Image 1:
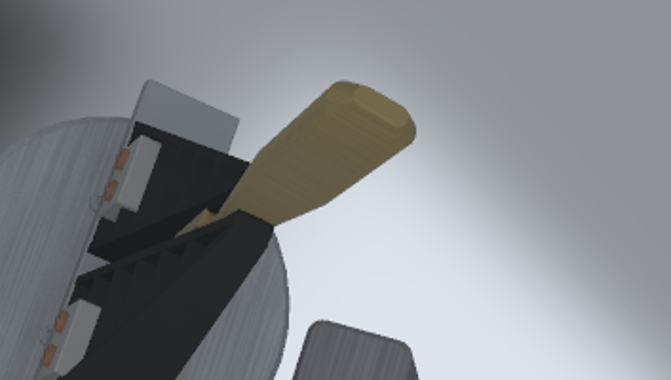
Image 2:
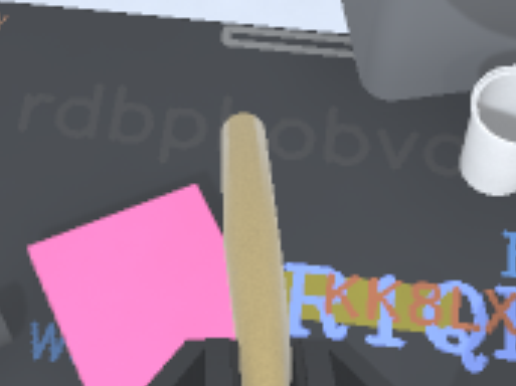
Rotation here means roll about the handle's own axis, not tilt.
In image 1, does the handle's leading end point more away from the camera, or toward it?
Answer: toward
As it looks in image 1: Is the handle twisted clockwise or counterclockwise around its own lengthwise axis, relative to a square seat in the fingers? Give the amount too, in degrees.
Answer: clockwise, 8°
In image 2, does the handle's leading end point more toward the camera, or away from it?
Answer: away
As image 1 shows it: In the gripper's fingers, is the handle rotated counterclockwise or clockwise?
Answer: clockwise
